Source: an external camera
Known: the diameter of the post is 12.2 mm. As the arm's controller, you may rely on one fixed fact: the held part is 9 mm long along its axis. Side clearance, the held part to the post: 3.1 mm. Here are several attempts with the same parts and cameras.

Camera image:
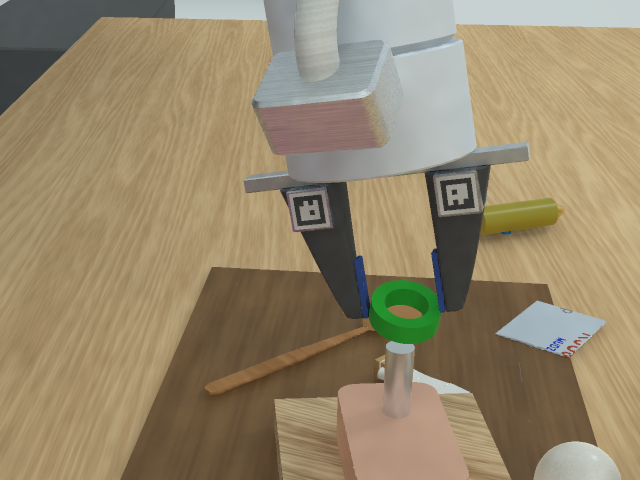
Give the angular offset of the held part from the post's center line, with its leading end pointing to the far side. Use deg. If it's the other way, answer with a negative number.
16
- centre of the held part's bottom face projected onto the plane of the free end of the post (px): (402, 345)

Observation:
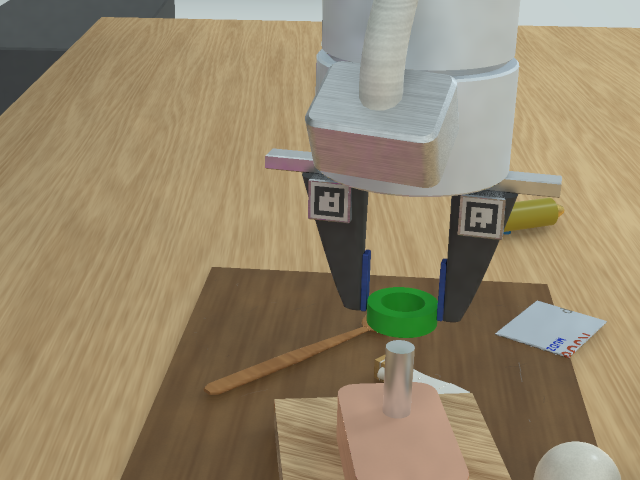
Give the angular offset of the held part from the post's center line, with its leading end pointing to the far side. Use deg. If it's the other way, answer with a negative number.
0
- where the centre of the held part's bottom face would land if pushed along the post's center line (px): (400, 346)

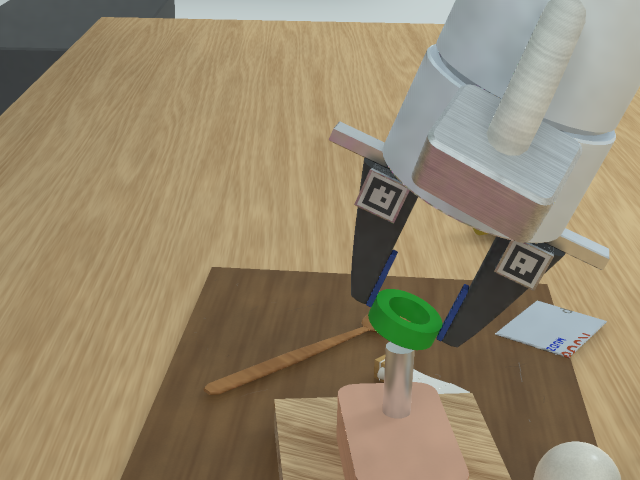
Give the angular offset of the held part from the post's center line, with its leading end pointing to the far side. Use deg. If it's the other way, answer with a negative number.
4
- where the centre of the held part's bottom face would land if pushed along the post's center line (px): (399, 350)

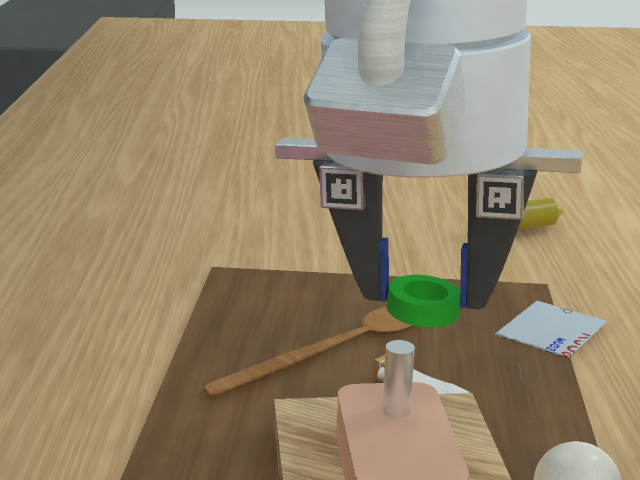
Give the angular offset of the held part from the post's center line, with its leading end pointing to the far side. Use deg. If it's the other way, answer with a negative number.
0
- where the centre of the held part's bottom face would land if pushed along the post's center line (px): (419, 360)
